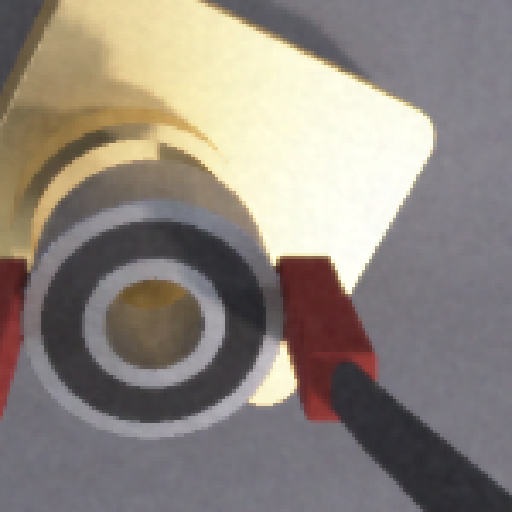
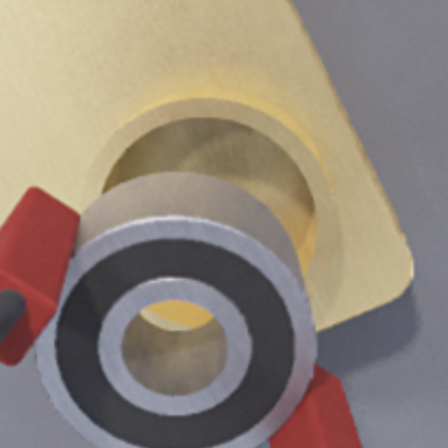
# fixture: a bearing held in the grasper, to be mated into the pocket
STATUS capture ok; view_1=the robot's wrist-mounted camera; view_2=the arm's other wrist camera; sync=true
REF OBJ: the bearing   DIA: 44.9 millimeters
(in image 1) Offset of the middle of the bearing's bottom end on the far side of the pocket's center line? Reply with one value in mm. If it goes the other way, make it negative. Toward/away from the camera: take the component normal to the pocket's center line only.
-4.7
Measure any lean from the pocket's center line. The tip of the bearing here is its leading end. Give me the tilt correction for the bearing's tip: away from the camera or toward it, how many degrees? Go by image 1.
Toward the camera, 2.8°
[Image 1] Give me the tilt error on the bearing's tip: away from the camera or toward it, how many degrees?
Away from the camera, 2.8°
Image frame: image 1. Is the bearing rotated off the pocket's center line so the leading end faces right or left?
Right
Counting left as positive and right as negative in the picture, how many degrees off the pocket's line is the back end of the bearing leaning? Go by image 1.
7.1°
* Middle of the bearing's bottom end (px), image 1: (150, 269)
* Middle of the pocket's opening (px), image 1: (133, 237)
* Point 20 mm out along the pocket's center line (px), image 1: (148, 279)
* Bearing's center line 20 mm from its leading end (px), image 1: (154, 322)
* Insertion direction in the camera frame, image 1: [-0.17, -0.26, 0.95]
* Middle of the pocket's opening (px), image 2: (205, 225)
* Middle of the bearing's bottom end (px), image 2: (178, 288)
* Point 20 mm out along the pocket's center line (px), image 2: (195, 258)
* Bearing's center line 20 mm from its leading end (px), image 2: (174, 346)
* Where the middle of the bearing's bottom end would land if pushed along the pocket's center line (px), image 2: (193, 243)
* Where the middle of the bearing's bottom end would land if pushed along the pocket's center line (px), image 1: (132, 217)
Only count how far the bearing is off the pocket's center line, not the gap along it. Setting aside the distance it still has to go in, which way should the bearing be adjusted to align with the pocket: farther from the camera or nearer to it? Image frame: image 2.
Nearer
